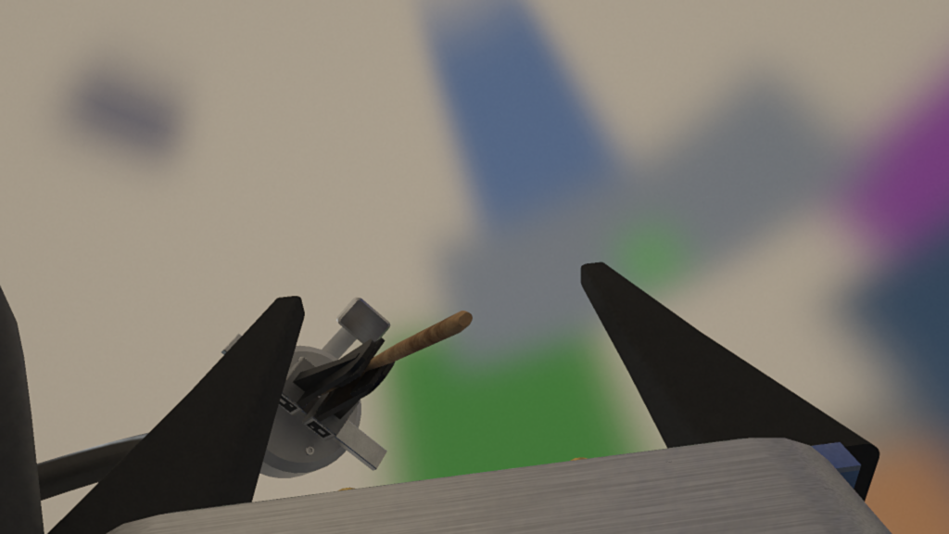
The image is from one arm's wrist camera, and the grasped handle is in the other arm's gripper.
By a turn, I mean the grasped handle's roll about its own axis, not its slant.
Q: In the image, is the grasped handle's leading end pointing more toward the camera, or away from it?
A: Toward
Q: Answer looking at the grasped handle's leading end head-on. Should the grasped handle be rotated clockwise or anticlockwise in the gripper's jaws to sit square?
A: Anticlockwise
